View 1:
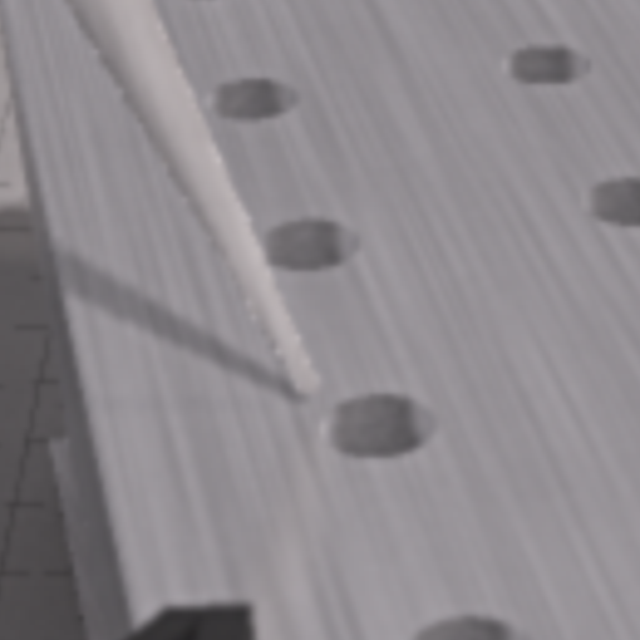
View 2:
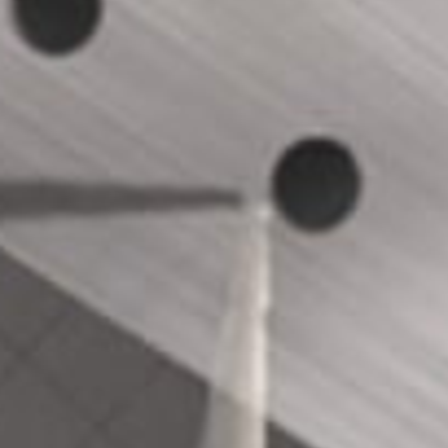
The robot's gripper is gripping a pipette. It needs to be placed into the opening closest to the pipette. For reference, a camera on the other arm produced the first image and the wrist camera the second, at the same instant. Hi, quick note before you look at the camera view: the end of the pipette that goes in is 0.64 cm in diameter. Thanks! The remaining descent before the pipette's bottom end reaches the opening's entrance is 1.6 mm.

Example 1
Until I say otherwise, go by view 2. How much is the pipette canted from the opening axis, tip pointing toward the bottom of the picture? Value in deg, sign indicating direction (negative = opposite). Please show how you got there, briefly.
Tip at [258, 210]
20 mm back along its center line: [240, 365]
If it were straight, that would be at [271, 277]
The difference has a component of 92.2 px toward the bottom of the picture
At about 14.8 px/mm, that's 92.2 / 14.8 = 6.2 mm
Its rear end leans asin(6.2 / 20) = 18° that way, so its tip points toward the top of the picture
Answer: -18
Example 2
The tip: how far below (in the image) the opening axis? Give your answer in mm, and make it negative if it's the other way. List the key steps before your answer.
Tip at [258, 210], opening at [315, 185]
Gap along the axis ≈ 1.6 mm
Pushed straight in, it lands at [257, 206]
Its miss has a component of 20.7 px toward the bottom of the picture
Scale that way ≈ 13.79 px/mm
Offset = 20.7 / 13.79 = 1.5 mm
Answer: 1.5
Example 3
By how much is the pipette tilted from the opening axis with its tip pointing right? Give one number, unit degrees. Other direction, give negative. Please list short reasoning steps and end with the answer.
Tip at [258, 210]
20 mm back along its center line: [240, 365]
If it were straight, that would be at [271, 277]
The difference has a component of 27.3 px left
At about 14.41 px/mm, that's 27.3 / 14.41 = 1.9 mm
Its rear end leans asin(1.9 / 20) = 5° that way, so its tip points right
Answer: 5
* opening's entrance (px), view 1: [378, 425]
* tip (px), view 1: [309, 387]
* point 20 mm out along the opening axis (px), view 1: [358, 129]
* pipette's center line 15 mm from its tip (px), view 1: [213, 201]
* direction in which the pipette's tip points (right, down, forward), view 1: [0.26, 0.64, 0.72]
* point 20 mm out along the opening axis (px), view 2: [336, 248]
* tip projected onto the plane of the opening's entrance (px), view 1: [311, 409]
